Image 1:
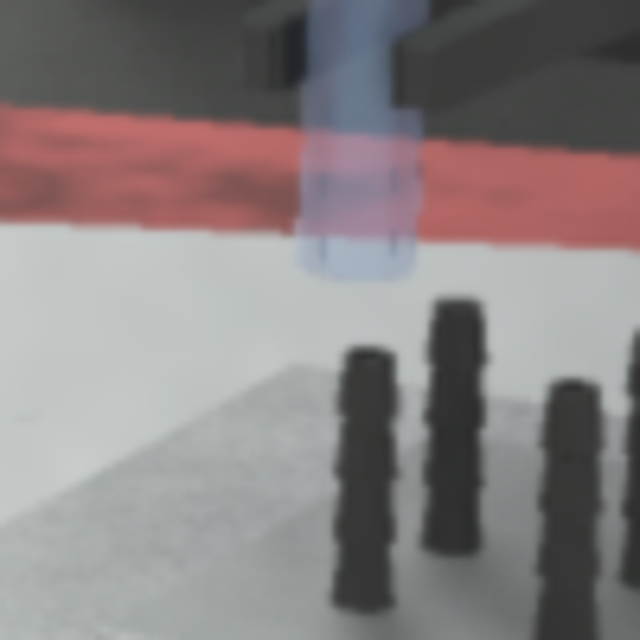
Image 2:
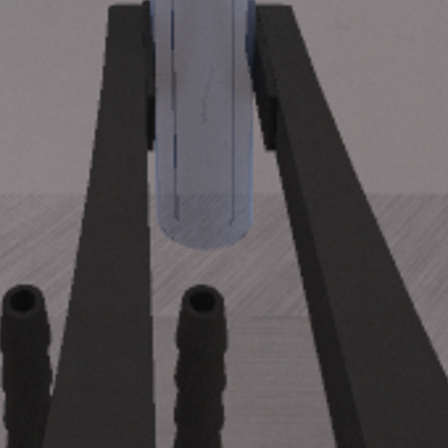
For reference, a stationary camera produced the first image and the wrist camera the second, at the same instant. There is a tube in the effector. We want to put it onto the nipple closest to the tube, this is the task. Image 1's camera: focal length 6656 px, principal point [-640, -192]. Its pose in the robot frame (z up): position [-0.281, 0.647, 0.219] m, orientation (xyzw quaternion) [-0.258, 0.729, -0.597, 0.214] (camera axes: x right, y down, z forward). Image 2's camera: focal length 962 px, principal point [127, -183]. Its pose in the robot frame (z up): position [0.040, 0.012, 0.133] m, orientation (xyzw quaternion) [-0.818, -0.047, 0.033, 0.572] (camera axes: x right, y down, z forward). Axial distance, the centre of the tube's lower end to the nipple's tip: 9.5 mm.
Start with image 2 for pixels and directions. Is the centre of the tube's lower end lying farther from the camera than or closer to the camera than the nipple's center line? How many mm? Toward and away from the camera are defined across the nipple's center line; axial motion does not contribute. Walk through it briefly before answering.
Image 2: bottom at [204, 216], nipple at [203, 301]
Image 1: bottom at [355, 266], nipple at [369, 353]
Let g be the gap along the axis, d the offset away from image 2's camera, and s the offset to the right in image 2
s ≈ -0.2 mm
In image 2 it looks 9.0 mm out along the axis: 0.69 g + 0.73 d = 9.0
In image 1 it looks 8.3 mm out along the axis: 0.96 g - 0.24 d + 0.13 s = 8.3
Solving: g = 9.5 mm, d = 3.3 mm
=> 3.3 mm farther

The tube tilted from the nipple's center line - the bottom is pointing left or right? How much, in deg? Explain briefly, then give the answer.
Bottom at [204, 216]
20 mm back along its center line: [202, 70]
If it were straight, that would be at [209, 73]
The difference has a component of 6.6 px left
At about 9.0 px/mm, that's 6.6 / 9.0 = 0.7 mm
Its top leans asin(0.7 / 20) = 2° that way, so its bottom points right
=> 2 degrees right
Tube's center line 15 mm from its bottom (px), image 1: [362, 117]
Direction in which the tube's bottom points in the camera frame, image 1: [-0.01, 0.97, 0.24]
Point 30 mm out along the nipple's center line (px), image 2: [210, 88]
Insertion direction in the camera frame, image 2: [0.00, 0.94, 0.34]
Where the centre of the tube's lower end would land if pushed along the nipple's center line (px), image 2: [202, 278]
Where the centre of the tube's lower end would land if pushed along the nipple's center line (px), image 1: [353, 361]

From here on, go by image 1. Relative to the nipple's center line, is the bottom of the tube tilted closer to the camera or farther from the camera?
Farther
